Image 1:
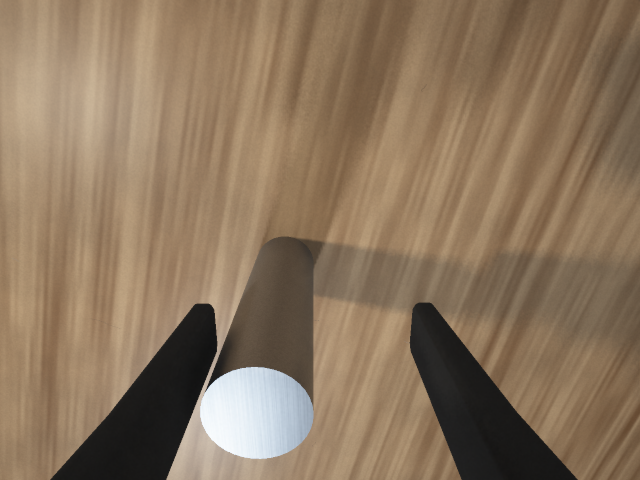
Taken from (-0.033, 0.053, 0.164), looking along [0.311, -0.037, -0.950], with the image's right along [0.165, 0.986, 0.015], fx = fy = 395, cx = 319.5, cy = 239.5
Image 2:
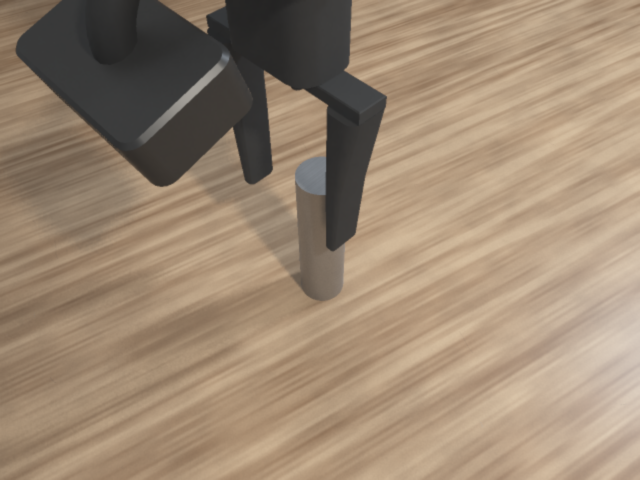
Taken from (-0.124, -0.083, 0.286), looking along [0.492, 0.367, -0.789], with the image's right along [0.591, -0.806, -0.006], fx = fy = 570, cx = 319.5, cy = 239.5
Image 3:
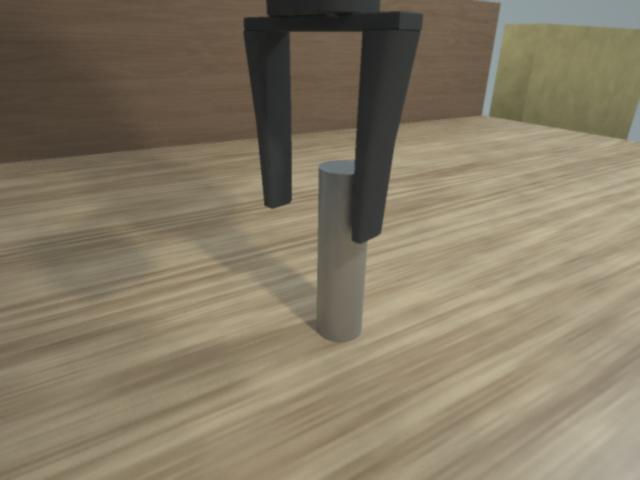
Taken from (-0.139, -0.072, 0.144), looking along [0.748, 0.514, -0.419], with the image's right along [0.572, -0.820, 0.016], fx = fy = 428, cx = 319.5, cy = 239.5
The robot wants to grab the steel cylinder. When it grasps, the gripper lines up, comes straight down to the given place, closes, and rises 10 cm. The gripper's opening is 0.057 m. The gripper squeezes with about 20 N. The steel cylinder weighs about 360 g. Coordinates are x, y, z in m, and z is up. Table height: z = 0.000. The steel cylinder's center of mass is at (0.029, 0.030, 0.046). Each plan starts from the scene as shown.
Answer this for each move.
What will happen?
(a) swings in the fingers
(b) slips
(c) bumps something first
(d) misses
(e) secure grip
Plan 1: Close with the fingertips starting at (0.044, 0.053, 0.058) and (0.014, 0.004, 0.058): e
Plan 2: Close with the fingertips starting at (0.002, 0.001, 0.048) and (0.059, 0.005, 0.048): d
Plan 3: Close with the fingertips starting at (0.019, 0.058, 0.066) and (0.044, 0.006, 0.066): e
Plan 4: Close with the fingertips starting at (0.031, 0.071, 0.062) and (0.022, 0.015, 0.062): e
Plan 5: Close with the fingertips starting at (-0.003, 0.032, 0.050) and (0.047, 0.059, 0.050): b
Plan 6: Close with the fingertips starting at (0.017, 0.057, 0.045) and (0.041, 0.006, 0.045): e
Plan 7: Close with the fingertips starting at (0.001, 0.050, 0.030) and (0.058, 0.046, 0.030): b
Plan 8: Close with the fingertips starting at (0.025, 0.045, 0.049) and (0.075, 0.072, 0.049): c
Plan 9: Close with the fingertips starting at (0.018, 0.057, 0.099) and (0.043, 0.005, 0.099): d
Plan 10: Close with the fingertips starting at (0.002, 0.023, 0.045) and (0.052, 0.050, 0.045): e
